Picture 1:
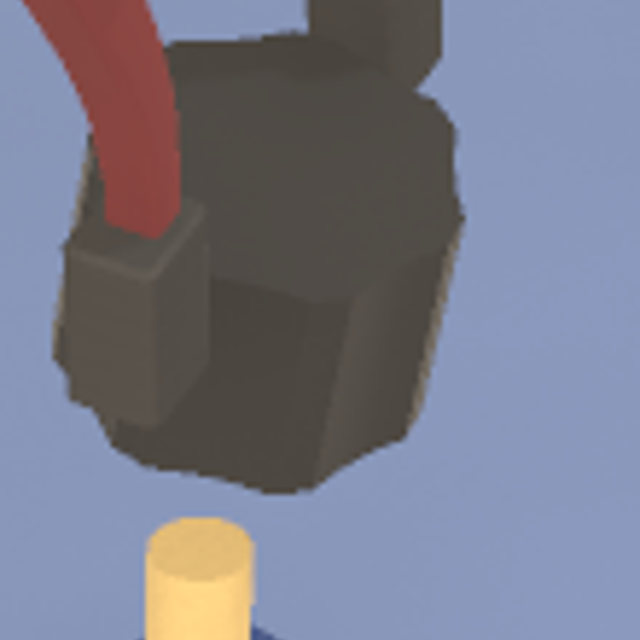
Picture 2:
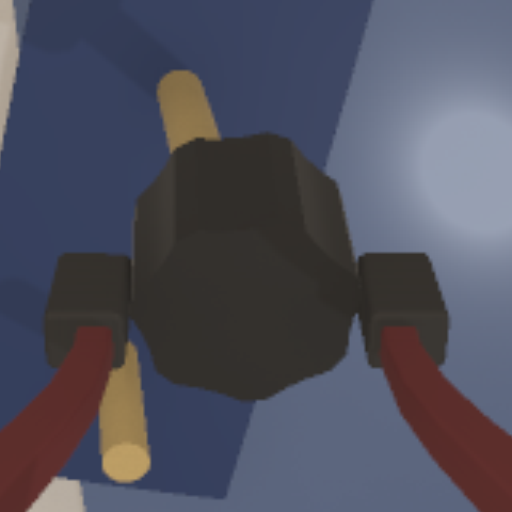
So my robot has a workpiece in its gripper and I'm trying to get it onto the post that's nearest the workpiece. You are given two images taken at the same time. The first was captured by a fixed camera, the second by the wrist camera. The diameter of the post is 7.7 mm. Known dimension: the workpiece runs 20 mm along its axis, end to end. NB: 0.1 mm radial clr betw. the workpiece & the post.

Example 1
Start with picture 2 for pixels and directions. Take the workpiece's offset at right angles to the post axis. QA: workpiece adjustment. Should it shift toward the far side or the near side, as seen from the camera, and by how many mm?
Near side, 2.1 mm

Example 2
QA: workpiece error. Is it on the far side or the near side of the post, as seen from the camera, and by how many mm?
Far side, 2.1 mm

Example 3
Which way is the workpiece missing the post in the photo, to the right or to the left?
It's missing it to the right.

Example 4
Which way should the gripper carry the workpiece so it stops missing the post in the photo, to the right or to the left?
It should carry it to the left.

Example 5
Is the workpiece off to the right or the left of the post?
It's off to the right.

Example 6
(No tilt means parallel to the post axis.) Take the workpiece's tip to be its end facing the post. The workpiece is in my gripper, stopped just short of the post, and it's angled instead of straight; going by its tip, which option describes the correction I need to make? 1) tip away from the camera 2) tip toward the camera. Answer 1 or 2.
1

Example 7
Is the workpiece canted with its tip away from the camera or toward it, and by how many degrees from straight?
Tip toward the camera, 9°

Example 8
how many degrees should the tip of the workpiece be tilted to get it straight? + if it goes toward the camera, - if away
-9°

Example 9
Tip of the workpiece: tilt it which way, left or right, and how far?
7° to the left
